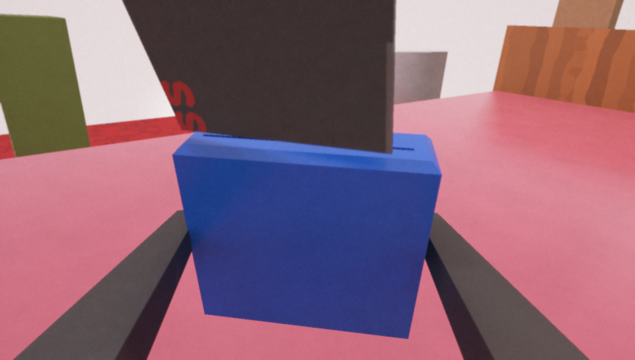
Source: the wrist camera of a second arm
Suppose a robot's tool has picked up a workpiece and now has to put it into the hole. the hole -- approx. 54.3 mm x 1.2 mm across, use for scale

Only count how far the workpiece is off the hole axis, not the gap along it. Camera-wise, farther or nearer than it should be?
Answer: Nearer
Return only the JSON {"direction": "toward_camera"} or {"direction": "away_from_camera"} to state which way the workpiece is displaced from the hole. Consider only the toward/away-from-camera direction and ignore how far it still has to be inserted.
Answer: {"direction": "toward_camera"}
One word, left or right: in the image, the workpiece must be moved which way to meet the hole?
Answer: right
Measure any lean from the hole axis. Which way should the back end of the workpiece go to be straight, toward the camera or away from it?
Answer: Away from the camera, by 13.8°.
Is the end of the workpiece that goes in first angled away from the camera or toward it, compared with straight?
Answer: away
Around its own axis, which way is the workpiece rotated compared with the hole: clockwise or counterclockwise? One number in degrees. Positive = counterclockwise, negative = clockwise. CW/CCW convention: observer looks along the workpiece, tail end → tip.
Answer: -11.1
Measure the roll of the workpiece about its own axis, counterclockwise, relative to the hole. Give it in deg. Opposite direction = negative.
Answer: -11.1
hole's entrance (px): (305, 142)
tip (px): (278, 140)
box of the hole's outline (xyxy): [206, 134, 409, 150]
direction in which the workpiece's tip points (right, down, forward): [0.12, 0.70, 0.70]
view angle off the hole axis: 65.7°
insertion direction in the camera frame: [-0.01, 0.86, 0.51]
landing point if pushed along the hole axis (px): (278, 151)
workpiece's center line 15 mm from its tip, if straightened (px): (275, 76)
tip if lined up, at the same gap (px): (305, 131)
